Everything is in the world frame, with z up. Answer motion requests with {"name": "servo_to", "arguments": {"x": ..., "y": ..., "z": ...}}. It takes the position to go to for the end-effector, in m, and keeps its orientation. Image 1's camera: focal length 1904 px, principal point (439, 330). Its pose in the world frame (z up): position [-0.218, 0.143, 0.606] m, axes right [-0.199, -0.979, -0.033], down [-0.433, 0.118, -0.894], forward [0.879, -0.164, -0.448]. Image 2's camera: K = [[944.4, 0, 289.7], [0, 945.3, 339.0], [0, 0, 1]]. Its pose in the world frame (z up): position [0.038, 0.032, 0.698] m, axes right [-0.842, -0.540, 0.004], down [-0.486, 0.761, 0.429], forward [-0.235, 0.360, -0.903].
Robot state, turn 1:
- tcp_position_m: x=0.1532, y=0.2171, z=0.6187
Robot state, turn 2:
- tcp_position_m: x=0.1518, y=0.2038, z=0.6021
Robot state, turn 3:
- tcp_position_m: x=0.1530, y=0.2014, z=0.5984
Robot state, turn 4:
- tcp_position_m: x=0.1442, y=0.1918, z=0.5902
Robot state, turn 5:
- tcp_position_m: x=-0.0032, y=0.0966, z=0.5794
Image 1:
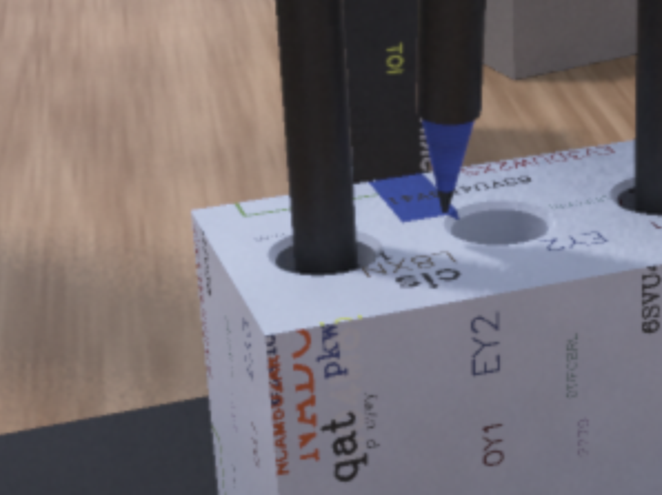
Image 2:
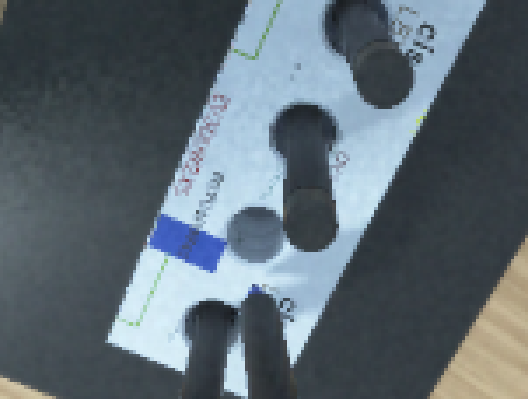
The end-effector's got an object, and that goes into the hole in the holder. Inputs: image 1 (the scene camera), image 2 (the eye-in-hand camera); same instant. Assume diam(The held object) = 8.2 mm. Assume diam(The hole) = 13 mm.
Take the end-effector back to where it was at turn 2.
{"name": "servo_to", "arguments": {"x": 0.1518, "y": 0.2038, "z": 0.6021}}
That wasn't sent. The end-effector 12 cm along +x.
{"name": "servo_to", "arguments": {"x": 0.1168, "y": 0.0966, "z": 0.5794}}
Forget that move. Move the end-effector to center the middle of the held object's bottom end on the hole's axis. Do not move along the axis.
{"name": "servo_to", "arguments": {"x": 0.0015, "y": 0.0884, "z": 0.5794}}
